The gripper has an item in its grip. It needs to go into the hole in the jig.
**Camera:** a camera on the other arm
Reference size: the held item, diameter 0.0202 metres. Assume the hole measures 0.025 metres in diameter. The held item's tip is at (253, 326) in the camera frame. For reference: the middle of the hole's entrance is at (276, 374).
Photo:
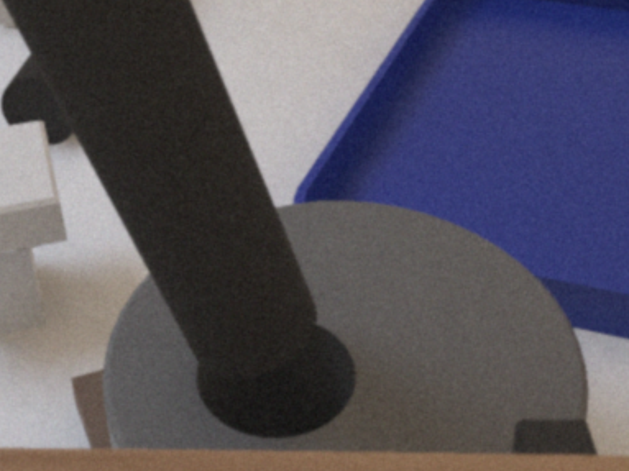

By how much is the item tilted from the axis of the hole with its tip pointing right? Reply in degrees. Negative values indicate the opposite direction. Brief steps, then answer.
Tip at (253, 326)
50 mm back along its center line: (130, 67)
If it were straight, that would be at (245, 53)
The difference has a component of 116.2 px left
At about 8.09 px/mm, that's 116.2 / 8.09 = 14.4 mm
Its tail end leans asin(14.4 / 50) = 17° that way, so its tip points right
Answer: +17
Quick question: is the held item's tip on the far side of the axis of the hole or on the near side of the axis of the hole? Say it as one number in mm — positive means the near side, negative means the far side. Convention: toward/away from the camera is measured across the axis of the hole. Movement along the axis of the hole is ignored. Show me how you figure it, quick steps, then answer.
Tip at (253, 326), hole at (276, 374)
Gap along the axis ≈ 7.7 mm
Pushed straight in, it lands at (254, 359)
Its miss has a component of 15.2 px to the far side
Scale that way ≈ 4.85 px/mm
Offset = 15.2 / 4.85 = 3.1 mm
Answer: -3.1
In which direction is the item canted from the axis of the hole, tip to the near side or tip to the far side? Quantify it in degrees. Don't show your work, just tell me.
Near side, 1°
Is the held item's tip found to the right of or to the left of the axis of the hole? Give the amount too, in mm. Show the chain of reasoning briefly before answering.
Tip at (253, 326), hole at (276, 374)
Gap along the axis ≈ 7.7 mm
Pushed straight in, it lands at (254, 359)
Its miss has a component of 21.2 px left
Scale that way ≈ 6.36 px/mm
Offset = 21.2 / 6.36 = 3.3 mm
Answer: Left, 3.3 mm
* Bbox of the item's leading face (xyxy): [191, 278, 316, 378]
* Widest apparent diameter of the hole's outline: 160 px
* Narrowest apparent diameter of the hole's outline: 122 px
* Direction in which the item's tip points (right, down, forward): [0.28, 0.67, 0.68]
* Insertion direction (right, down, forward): [0.00, 0.70, 0.72]
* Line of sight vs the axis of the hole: 40°
